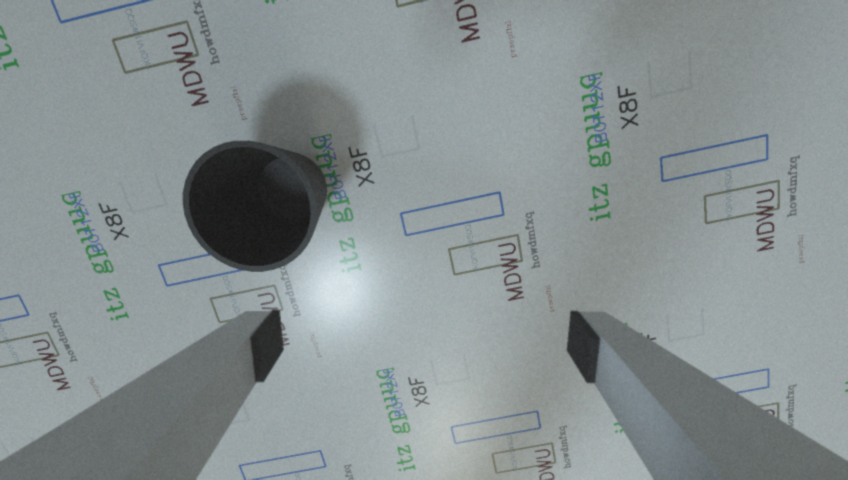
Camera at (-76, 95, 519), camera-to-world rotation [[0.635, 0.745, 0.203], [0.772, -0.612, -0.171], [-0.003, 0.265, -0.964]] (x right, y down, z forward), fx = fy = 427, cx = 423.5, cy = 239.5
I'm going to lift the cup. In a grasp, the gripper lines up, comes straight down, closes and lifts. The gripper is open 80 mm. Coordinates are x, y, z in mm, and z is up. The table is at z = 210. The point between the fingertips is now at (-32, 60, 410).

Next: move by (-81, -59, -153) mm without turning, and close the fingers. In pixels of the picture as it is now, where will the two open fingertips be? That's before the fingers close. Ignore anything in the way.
(200, 174) and (331, 174)

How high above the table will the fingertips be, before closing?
47 mm

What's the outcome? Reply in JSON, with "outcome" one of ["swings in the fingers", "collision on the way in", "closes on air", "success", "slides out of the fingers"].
{"outcome": "success"}

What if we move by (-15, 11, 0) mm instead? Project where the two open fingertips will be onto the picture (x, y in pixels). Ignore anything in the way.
(273, 268) and (570, 268)

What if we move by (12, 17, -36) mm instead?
(371, 279) and (592, 280)
